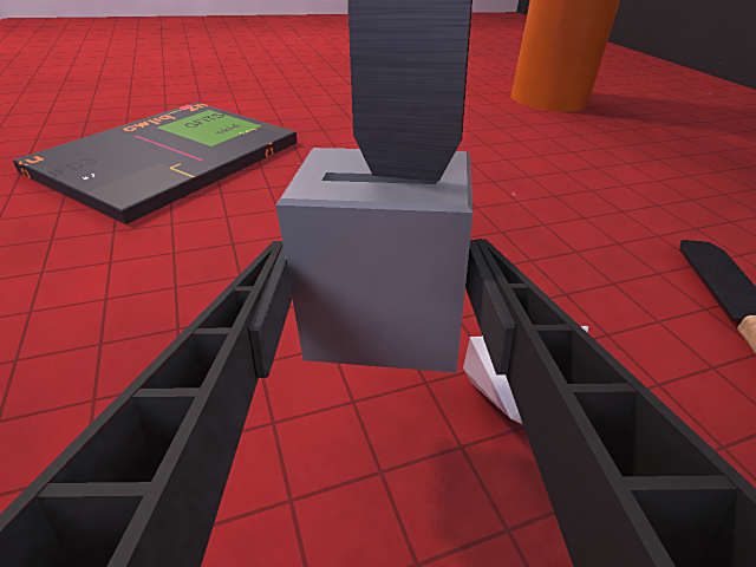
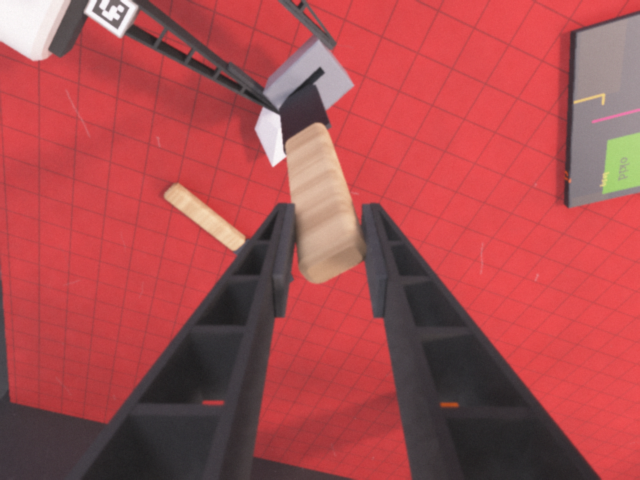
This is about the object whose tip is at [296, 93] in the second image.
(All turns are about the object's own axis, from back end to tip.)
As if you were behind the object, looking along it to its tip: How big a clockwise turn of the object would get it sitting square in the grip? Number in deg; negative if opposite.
30.7
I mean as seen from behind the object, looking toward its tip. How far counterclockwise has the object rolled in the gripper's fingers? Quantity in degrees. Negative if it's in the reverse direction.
30.7
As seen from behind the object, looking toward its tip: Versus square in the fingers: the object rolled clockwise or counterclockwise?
counterclockwise
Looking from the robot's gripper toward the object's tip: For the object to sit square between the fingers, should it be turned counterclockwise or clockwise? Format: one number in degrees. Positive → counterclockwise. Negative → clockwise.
-30.7
